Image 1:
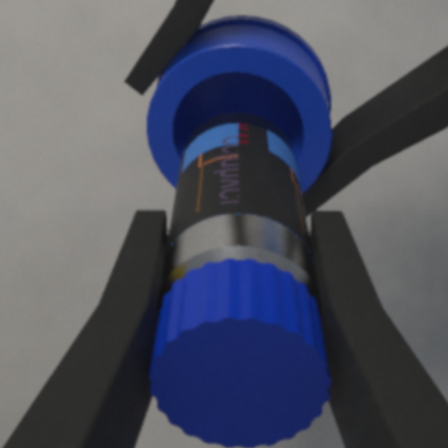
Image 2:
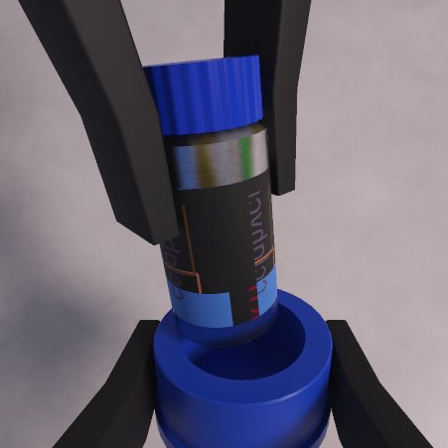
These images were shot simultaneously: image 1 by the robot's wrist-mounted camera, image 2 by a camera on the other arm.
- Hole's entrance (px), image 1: (237, 134)
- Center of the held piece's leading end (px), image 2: (227, 316)
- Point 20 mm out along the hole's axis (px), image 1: (231, 174)
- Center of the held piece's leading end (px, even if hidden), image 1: (238, 159)
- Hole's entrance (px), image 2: (242, 331)
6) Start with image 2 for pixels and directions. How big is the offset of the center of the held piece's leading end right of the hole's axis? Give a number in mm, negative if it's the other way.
-4.0
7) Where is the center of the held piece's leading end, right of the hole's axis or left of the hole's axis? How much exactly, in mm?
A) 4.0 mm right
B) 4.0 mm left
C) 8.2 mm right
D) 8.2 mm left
B
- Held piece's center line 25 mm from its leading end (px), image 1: (238, 221)
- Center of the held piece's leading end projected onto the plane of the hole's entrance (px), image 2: (227, 320)
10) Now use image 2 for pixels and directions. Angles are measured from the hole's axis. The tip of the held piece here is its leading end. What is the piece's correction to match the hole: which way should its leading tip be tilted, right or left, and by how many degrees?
Left, 5 degrees
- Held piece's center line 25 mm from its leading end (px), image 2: (216, 233)
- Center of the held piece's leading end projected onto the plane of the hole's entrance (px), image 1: (238, 156)
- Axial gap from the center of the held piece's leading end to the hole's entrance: 1.1 mm
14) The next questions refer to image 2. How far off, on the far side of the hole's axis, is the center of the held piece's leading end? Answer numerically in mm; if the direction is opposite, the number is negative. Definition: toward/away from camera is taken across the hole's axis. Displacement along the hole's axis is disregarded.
+4.7
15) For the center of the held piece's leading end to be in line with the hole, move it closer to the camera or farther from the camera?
Closer
